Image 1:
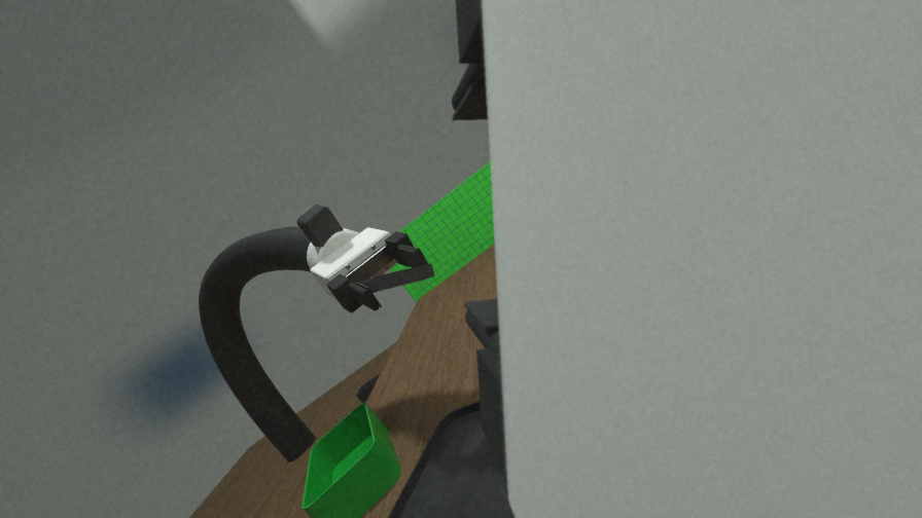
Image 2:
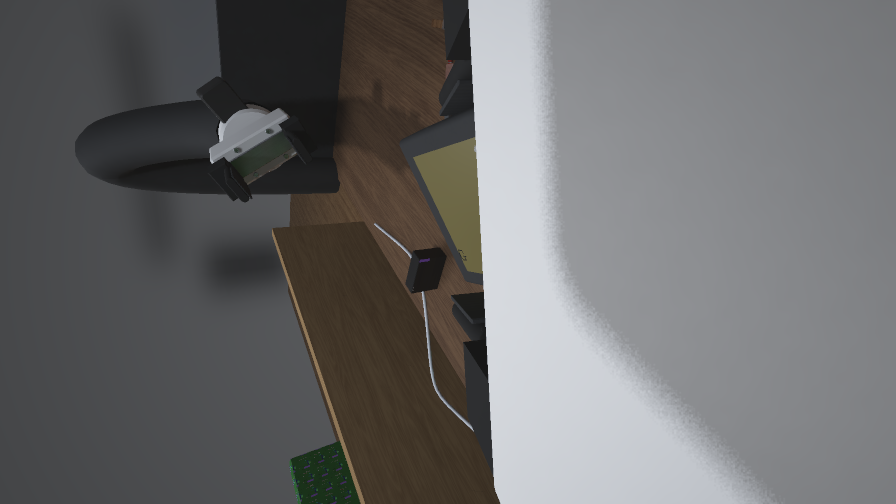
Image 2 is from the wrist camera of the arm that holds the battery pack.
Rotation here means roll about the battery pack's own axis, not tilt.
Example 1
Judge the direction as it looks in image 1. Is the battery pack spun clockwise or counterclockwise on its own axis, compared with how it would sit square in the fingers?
Clockwise
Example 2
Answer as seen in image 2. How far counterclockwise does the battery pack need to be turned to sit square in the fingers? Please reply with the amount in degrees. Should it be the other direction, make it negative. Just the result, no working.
-25
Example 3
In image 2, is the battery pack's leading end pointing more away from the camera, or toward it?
Away
